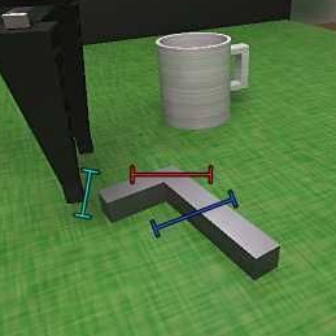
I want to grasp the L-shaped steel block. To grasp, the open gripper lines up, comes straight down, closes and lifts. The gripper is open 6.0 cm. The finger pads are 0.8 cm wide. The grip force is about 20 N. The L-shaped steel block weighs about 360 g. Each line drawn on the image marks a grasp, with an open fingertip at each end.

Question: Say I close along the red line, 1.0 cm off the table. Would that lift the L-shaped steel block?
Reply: No
